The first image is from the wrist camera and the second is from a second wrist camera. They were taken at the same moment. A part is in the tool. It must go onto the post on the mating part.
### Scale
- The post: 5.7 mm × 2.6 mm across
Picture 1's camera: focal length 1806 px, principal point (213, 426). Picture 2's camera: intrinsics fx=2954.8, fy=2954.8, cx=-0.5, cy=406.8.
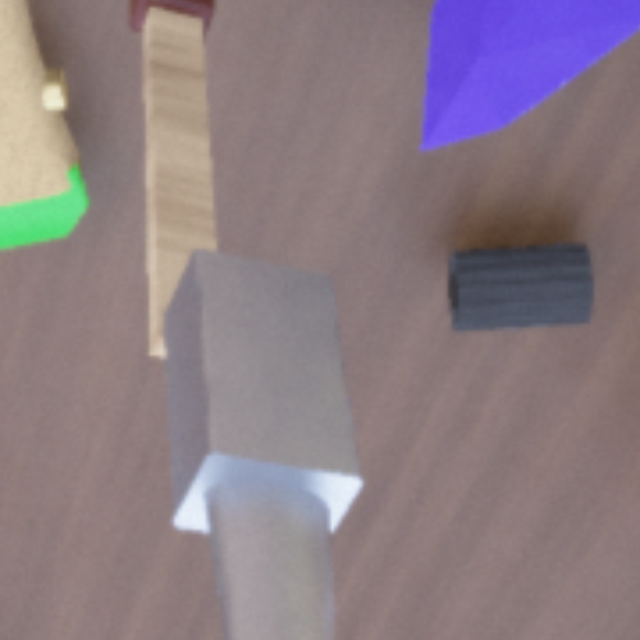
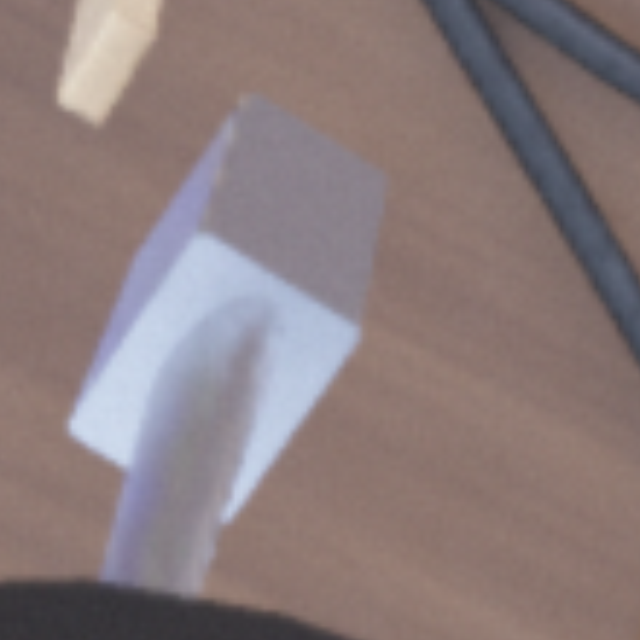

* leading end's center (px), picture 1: (246, 296)
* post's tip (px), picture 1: (186, 353)
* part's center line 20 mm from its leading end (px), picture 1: (265, 490)
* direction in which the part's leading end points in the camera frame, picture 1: [-0.06, -0.75, 0.65]
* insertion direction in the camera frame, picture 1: [-0.04, -0.69, 0.72]
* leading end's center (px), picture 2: (259, 222)
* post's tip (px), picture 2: (105, 71)
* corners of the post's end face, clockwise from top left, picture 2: (111, 13), (154, 37), (98, 128), (56, 104)
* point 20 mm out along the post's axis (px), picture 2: (81, 201)
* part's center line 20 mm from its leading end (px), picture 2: (214, 372)
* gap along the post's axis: 4.0 mm
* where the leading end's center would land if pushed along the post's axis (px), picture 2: (259, 196)
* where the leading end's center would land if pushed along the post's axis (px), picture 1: (244, 265)

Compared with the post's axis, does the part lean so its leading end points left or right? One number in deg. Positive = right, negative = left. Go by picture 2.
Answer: +6

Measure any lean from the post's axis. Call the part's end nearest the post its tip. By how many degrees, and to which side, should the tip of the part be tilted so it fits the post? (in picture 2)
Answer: 6° to the left

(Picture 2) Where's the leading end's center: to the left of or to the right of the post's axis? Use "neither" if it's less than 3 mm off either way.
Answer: right

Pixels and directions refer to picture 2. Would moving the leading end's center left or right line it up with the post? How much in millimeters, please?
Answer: 8.6 mm left

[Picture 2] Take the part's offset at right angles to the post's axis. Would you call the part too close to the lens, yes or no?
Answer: No

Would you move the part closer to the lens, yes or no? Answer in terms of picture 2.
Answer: Yes

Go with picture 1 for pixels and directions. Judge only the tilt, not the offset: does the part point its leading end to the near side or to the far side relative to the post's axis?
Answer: near side

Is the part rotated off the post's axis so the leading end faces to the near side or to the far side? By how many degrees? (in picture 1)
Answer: 5° to the near side
